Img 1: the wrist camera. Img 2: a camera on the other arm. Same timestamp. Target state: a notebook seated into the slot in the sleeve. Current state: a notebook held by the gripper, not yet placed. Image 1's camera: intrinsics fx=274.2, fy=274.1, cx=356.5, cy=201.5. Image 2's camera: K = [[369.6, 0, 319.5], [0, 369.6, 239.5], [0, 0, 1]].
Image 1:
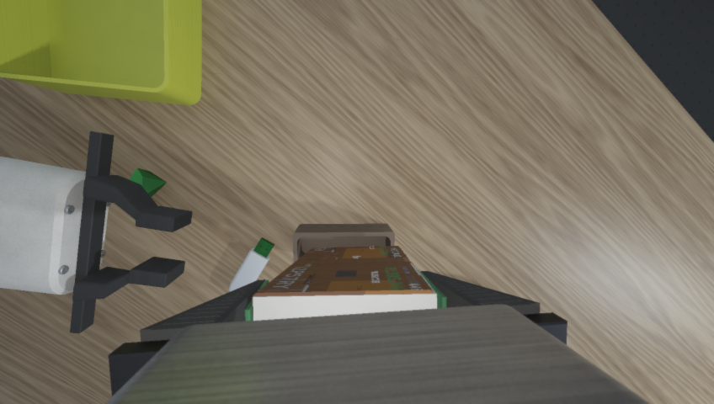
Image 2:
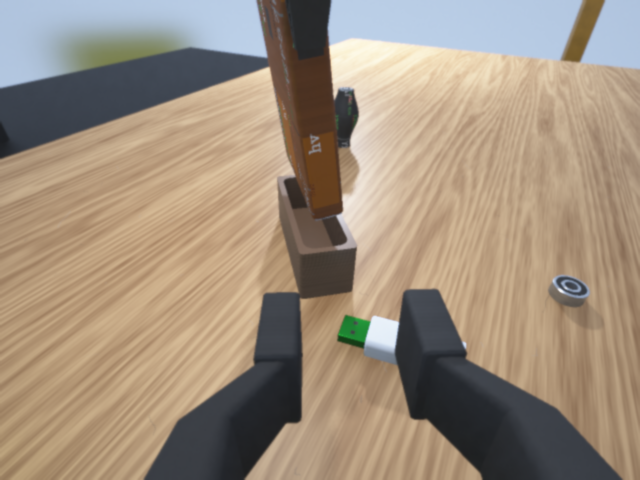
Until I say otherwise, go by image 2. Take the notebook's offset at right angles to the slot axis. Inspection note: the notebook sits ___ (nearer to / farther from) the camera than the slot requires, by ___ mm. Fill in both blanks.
Farther from, 8 mm

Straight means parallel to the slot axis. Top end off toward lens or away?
toward

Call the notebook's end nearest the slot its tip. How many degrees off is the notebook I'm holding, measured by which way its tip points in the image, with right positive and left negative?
7.6°

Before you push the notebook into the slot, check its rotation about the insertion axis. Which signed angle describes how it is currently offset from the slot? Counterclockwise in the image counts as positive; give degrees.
+2.0°

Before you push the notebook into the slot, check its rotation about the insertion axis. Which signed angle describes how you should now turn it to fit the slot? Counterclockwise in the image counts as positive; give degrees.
-2.0°
